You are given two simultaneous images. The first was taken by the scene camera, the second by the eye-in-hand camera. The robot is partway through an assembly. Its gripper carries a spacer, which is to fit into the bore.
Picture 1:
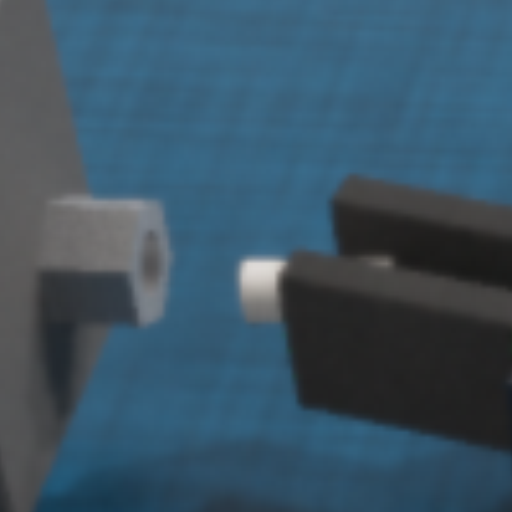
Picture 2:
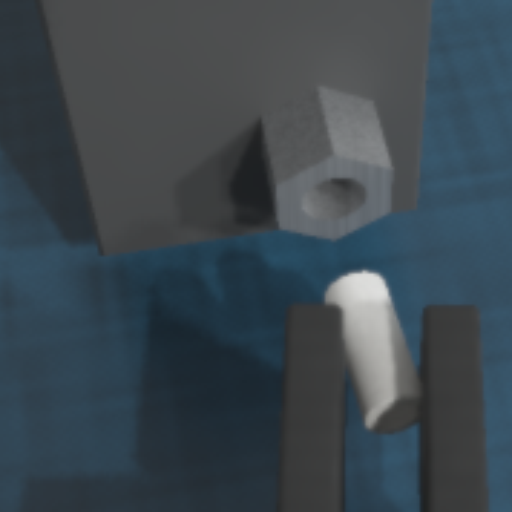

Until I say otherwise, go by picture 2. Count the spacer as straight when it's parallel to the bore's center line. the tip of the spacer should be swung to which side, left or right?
right
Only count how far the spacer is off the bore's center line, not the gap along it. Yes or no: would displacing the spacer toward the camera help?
Yes
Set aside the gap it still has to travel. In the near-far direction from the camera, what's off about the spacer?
It's too far from the camera.
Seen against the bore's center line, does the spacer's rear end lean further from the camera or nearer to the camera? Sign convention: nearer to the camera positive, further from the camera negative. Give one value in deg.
+2
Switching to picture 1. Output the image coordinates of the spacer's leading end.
(248, 293)
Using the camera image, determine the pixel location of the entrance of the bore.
(150, 264)
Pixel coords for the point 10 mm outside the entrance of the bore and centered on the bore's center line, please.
(240, 268)
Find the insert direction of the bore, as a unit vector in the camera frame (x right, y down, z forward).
[-0.99, -0.06, 0.10]
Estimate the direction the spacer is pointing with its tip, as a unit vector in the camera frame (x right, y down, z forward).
[-1.00, 0.01, 0.07]
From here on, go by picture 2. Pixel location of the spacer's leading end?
(354, 292)
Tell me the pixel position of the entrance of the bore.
(334, 199)
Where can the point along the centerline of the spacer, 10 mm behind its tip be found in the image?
(380, 366)
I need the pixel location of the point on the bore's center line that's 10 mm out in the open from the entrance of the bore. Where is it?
(352, 271)
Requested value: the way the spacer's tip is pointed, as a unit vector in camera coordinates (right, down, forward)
[-0.29, -0.78, 0.56]
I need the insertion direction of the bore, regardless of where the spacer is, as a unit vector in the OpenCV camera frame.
[-0.22, -0.81, 0.54]
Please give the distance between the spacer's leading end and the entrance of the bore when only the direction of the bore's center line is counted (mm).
10.4
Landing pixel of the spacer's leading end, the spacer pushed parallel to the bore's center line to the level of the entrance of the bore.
(336, 218)
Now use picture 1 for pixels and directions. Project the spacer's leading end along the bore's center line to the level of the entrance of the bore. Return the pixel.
(156, 288)
